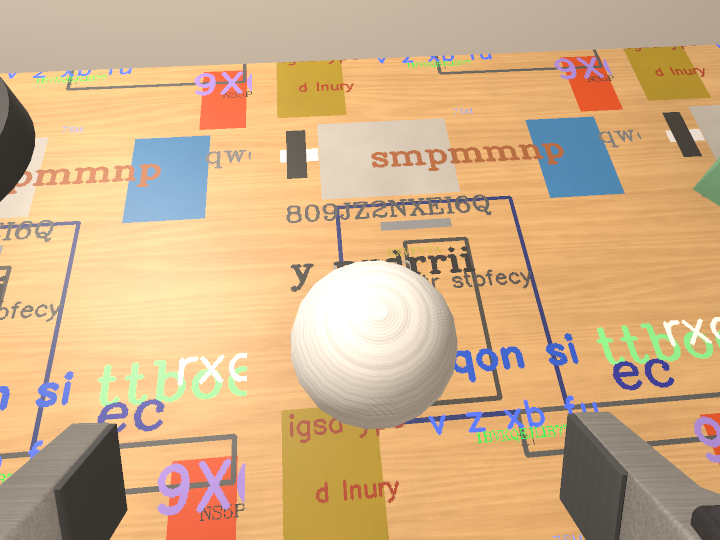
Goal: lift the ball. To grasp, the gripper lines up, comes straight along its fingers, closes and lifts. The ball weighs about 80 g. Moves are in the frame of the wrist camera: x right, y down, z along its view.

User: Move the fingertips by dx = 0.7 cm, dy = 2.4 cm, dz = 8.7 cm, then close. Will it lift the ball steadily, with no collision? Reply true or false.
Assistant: false

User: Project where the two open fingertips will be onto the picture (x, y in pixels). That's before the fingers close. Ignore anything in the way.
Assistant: [252, 437] and [488, 432]

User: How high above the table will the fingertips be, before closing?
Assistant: 1.8 cm

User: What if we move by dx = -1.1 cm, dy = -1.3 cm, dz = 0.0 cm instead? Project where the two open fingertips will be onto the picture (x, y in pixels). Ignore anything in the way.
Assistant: [69, 404] and [510, 395]

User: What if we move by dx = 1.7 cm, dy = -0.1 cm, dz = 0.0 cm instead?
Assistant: [208, 462] and [645, 452]

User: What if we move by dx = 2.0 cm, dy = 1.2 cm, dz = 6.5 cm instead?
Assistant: [276, 423] and [542, 417]
